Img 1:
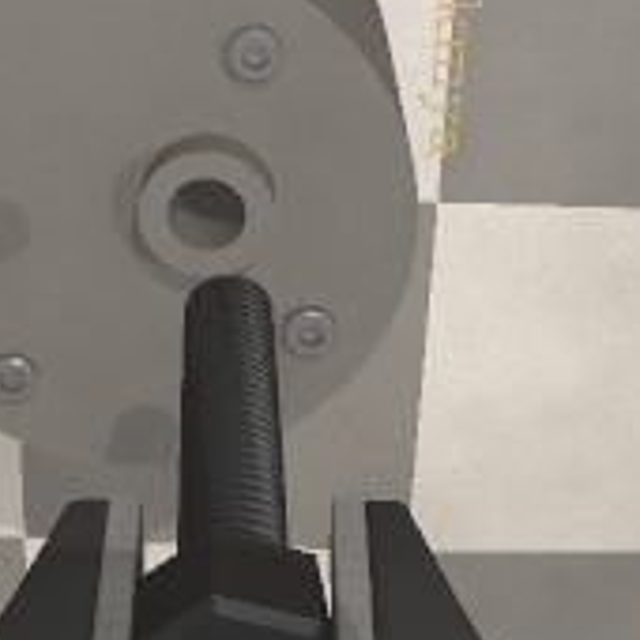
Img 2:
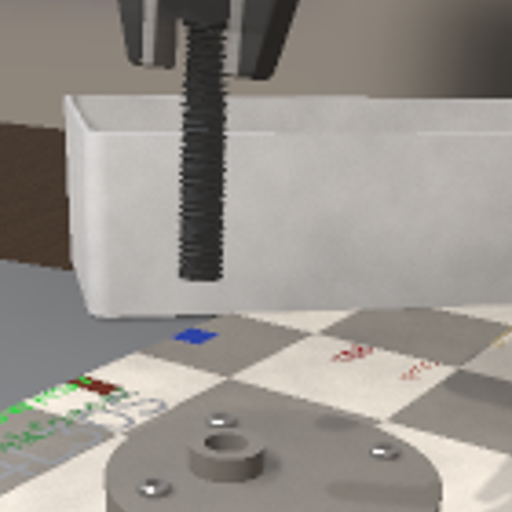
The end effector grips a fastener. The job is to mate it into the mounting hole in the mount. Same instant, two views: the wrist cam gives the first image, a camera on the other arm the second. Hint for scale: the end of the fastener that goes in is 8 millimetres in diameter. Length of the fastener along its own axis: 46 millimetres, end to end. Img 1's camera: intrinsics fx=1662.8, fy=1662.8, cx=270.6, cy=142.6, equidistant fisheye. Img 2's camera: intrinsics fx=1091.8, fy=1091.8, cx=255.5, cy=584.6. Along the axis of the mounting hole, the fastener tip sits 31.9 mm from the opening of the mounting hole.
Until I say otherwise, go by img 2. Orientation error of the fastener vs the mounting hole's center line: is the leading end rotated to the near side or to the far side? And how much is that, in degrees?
near side, 4.1°

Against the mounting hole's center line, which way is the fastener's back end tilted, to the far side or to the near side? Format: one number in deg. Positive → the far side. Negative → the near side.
4.1

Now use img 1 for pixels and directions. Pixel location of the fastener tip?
(228, 311)

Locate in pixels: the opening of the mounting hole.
(206, 215)

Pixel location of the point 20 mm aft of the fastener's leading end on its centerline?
(230, 446)

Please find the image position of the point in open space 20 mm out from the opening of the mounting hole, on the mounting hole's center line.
(198, 301)

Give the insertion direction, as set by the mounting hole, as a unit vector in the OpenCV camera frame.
[0.00, -0.37, 0.93]

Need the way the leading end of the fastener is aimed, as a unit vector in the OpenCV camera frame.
[-0.03, -0.43, 0.90]

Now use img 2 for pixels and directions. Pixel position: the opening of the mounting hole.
(226, 442)

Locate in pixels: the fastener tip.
(200, 277)

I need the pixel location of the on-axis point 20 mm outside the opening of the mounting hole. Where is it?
(230, 340)

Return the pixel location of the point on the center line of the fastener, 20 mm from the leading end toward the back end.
(203, 152)

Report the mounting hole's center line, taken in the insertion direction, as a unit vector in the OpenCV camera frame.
[-0.04, 0.85, 0.53]

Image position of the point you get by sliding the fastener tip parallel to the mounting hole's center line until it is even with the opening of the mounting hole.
(197, 448)

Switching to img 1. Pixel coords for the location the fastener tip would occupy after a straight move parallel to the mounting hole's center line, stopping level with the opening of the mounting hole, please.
(235, 169)
